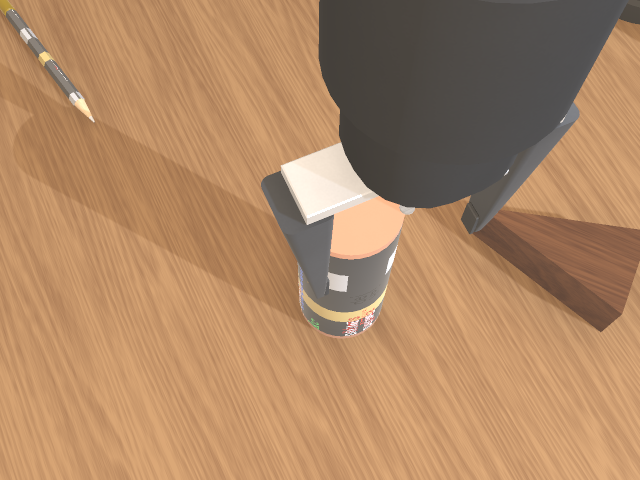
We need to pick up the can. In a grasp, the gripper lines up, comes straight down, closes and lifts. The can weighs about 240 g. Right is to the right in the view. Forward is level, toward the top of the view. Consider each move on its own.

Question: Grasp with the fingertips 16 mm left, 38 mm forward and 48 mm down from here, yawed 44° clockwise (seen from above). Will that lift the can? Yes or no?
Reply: Yes

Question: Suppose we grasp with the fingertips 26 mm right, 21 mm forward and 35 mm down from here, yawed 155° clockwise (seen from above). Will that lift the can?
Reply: No

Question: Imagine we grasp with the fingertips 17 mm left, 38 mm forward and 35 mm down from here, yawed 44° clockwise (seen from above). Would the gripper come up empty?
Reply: No

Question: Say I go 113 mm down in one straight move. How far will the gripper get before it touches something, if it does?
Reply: About 107 mm

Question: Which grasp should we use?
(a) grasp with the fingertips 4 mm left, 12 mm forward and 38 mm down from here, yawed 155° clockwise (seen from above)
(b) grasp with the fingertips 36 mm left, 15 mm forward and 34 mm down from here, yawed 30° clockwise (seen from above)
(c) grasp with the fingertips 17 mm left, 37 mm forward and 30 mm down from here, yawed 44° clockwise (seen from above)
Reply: (c)

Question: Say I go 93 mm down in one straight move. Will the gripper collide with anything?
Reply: No

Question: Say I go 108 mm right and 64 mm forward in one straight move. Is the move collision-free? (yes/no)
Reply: yes
